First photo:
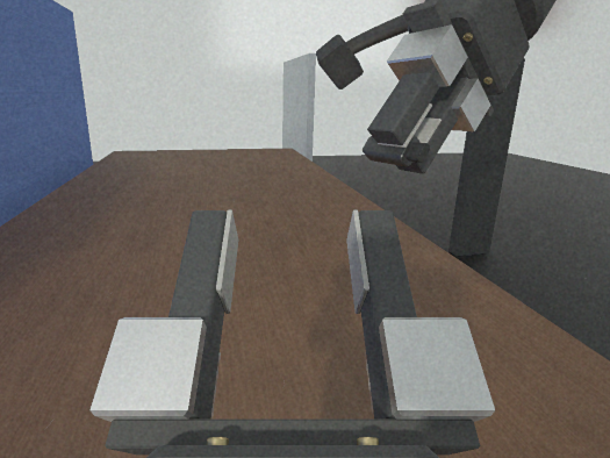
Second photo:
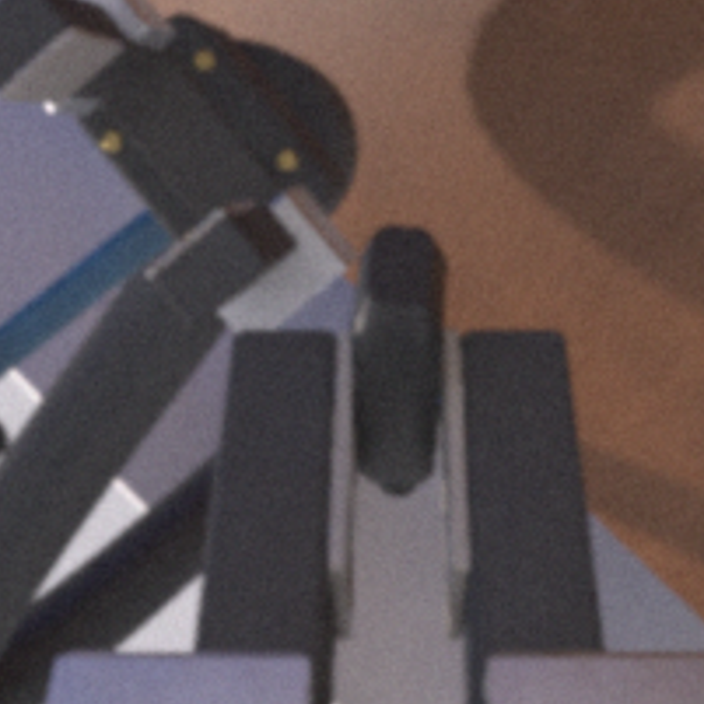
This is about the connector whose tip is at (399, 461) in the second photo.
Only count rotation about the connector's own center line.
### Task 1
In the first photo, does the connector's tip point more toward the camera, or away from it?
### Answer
Toward
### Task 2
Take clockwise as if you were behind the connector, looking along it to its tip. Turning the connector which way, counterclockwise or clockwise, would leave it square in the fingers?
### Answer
Counterclockwise
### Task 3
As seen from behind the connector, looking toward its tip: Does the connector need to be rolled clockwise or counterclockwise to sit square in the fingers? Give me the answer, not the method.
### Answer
Counterclockwise
